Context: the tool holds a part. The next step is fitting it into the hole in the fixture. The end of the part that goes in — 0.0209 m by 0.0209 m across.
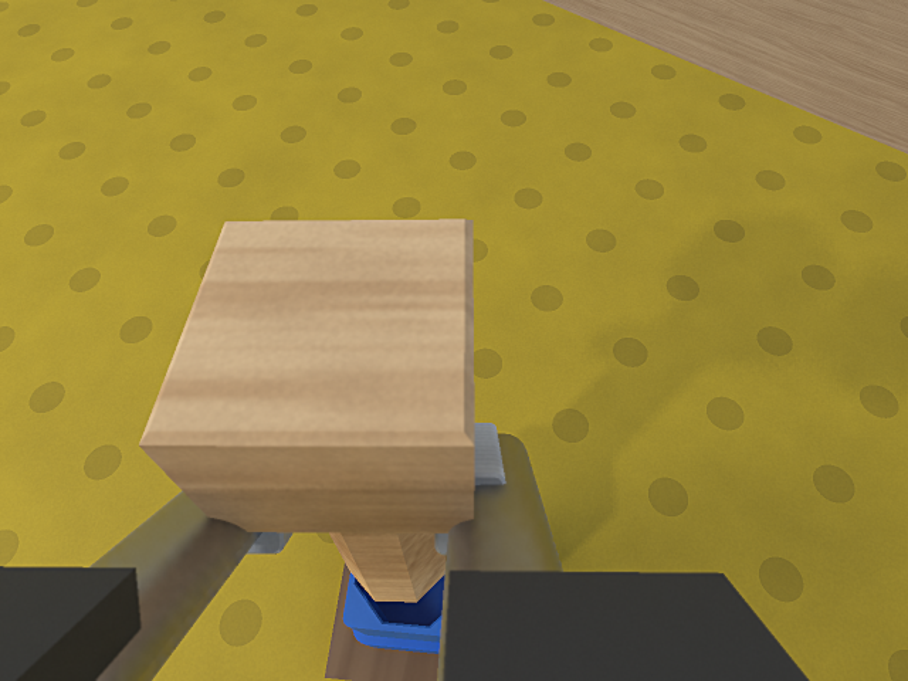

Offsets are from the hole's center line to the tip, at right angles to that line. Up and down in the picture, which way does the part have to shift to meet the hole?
Down
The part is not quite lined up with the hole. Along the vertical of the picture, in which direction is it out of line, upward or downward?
Upward
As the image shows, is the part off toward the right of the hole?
No
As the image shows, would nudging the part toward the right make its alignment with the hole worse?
No
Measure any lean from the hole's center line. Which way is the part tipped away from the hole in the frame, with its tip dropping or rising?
dropping
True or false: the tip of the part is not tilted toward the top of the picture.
True
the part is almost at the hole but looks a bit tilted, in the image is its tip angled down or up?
its tip is angled down.
